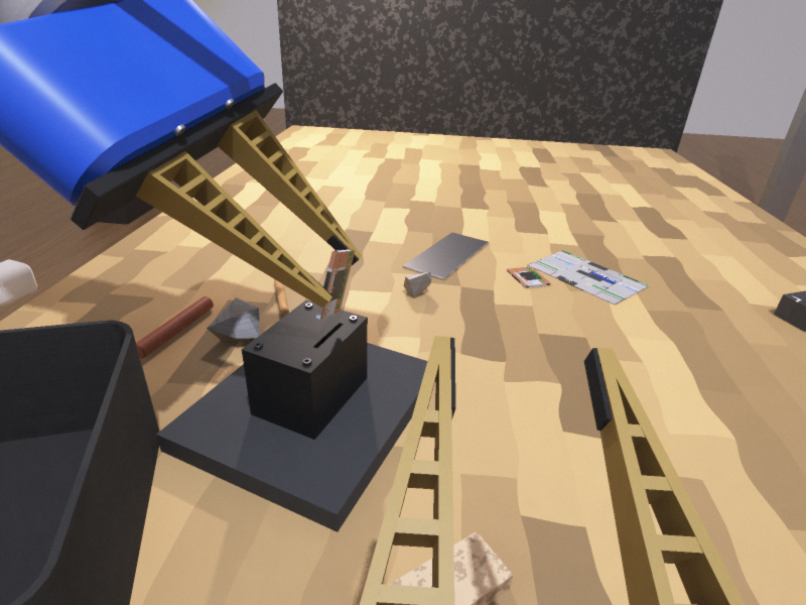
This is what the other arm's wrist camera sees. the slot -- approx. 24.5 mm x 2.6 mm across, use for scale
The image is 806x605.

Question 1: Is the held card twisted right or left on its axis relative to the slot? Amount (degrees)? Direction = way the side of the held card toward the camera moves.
Right, 6°

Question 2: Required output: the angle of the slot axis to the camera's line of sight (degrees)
56°

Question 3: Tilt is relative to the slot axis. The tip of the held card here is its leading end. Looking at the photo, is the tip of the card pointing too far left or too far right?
It's pointing too far left.

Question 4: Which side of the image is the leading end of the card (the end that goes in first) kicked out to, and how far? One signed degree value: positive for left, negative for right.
15°

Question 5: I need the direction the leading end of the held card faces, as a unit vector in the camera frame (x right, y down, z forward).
[-0.26, 0.94, 0.21]

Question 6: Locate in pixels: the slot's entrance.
(328, 335)

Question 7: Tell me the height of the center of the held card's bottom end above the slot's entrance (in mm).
11.8 mm

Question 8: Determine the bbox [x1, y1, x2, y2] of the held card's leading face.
[315, 310, 339, 319]

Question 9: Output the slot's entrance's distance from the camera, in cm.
25.3 cm

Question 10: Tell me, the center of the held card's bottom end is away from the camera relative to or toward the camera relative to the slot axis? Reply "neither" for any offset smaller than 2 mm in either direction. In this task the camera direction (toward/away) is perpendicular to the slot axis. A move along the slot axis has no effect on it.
neither

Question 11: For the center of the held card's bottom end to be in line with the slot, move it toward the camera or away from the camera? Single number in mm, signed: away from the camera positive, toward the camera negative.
0.1

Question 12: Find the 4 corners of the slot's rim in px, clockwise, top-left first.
(312, 347), (339, 322), (343, 324), (317, 348)

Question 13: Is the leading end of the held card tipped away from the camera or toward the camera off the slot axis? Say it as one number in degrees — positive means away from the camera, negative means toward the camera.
-16

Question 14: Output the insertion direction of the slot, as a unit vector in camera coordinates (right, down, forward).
[-0.04, 0.87, 0.50]

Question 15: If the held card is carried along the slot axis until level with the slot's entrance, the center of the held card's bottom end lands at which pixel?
(329, 335)

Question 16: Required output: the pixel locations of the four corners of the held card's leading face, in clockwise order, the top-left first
(315, 318), (335, 310), (339, 311), (319, 319)

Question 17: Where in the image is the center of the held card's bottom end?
(328, 314)
